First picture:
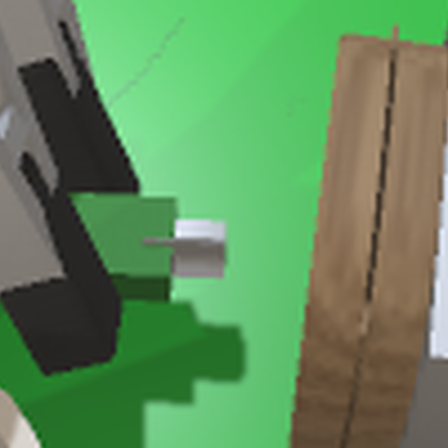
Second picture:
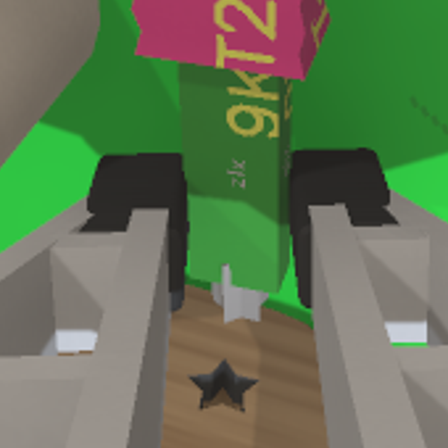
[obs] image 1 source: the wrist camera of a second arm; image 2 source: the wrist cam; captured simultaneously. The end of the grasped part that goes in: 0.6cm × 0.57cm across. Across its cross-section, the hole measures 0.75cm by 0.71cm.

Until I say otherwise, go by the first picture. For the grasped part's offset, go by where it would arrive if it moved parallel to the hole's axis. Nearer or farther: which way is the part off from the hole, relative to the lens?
Farther
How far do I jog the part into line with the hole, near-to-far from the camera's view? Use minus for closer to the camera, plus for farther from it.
-4 mm
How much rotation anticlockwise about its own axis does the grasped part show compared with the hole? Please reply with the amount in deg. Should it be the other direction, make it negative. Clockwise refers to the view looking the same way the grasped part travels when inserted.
4
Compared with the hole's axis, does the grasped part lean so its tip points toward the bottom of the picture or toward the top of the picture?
Up
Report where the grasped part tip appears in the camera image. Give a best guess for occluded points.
(225, 252)
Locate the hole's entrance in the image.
(314, 243)
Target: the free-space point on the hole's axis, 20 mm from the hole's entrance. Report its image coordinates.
(111, 219)
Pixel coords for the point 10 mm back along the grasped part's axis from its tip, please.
(126, 247)
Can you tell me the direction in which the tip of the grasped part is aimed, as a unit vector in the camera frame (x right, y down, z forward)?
[1.00, 0.06, -0.01]
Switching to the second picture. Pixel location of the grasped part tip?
(241, 306)
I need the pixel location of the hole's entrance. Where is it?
(223, 387)
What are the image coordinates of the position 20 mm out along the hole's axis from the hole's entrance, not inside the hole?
(231, 255)
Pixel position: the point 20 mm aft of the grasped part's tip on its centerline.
(237, 159)
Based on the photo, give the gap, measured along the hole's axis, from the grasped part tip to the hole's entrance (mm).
9
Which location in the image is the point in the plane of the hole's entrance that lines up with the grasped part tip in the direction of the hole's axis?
(237, 360)
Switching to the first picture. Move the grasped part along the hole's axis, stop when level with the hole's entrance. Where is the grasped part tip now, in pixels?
(311, 263)
